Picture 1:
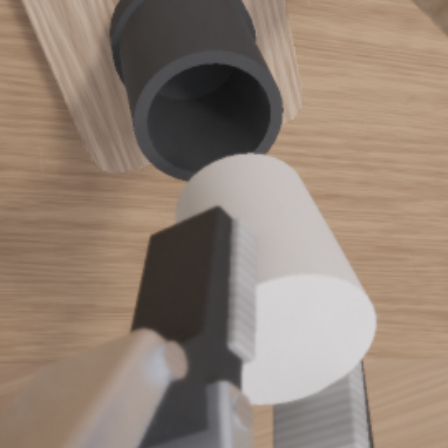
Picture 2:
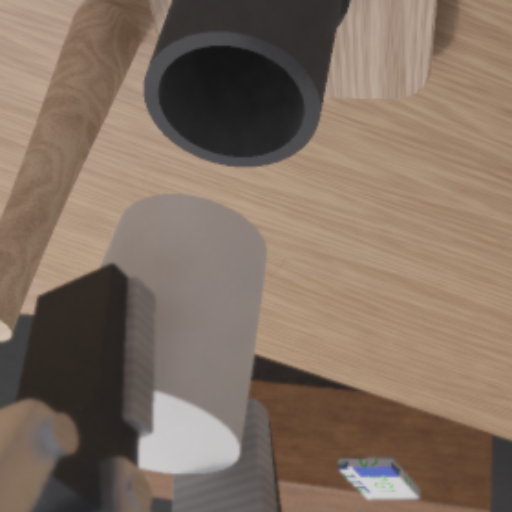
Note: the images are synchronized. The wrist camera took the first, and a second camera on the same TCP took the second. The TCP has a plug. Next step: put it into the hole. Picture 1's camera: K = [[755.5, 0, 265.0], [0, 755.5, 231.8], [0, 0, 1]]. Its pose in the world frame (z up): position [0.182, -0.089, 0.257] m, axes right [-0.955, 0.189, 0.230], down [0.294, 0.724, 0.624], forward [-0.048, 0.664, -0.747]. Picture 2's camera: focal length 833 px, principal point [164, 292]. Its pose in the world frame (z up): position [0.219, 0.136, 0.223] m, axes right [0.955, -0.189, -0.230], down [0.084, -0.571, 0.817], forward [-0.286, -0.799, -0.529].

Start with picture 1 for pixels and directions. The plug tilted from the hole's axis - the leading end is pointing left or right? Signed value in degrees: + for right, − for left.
0
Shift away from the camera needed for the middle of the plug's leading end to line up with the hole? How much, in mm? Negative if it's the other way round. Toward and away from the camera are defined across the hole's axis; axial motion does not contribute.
0.1
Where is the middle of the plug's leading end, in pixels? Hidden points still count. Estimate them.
[241, 210]
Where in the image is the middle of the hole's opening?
[210, 120]
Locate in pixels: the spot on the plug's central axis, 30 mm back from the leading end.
[274, 307]
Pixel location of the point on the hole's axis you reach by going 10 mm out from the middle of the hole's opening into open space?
[217, 141]
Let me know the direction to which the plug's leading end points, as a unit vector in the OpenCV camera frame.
[-0.23, -0.62, 0.75]
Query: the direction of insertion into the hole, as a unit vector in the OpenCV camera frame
[-0.23, -0.62, 0.75]
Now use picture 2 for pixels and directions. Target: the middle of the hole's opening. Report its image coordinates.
[230, 105]
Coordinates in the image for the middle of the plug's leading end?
[191, 244]
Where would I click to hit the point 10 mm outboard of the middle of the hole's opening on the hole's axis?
[221, 139]
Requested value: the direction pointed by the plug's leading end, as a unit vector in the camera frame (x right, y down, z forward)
[0.23, -0.82, 0.53]
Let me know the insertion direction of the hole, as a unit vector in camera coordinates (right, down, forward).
[0.23, -0.82, 0.53]
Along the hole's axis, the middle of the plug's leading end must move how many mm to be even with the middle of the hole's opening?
37.6 mm
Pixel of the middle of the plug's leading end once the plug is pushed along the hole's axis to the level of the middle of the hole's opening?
[229, 105]
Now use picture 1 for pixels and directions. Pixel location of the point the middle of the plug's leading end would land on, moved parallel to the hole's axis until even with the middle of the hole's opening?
[210, 120]
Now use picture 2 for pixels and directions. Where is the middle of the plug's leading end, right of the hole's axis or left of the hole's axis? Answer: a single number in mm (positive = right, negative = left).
-0.1
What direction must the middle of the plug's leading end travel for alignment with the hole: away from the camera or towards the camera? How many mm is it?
towards, 0.1 mm
